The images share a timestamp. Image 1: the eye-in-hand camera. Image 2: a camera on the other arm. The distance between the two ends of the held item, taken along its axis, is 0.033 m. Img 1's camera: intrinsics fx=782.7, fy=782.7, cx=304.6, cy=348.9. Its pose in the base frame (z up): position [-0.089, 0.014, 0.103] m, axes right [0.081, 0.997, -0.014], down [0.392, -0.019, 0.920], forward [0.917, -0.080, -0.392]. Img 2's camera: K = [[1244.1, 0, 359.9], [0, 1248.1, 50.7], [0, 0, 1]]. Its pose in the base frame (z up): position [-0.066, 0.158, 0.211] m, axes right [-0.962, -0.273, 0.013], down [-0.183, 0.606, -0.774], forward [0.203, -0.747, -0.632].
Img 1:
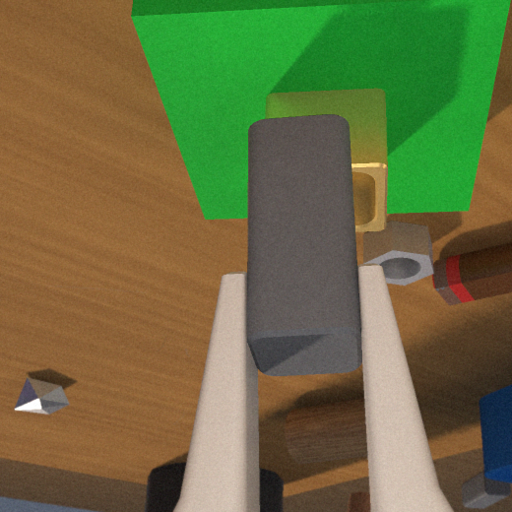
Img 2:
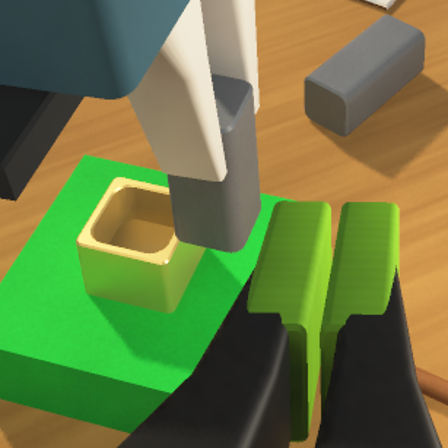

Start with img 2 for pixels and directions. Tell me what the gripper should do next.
Swing the held item's rear end 2° further from the camera, pivoting on its tip. Shift the held item 15 mm to the left and 4 mm further from the camera. Then guide it straight in.
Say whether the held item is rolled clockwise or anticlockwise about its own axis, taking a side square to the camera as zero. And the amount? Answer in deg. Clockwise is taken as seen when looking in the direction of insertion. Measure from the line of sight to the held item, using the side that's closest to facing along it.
clockwise, 25°
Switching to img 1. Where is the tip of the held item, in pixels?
(301,146)
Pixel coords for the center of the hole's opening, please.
(327,202)
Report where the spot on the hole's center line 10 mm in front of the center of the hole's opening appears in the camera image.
(327,256)
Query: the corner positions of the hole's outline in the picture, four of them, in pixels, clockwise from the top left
(274,176), (375,172), (375,226), (285,229)
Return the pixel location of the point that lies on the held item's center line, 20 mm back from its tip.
(304,267)
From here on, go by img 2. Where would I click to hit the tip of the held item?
(218,222)
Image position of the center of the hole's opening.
(139,218)
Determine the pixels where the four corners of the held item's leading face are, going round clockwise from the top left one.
(199,191), (261,205), (238,254), (175,239)
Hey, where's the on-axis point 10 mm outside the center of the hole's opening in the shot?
(134,181)
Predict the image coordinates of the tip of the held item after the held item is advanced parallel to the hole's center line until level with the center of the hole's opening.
(219,223)
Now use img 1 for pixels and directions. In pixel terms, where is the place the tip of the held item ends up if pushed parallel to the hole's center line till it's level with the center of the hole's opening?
(301,143)
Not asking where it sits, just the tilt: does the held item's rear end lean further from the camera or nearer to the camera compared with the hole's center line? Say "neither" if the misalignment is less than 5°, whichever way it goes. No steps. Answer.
neither
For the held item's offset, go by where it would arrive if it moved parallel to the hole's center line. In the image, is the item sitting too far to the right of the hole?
No
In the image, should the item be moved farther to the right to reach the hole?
Yes
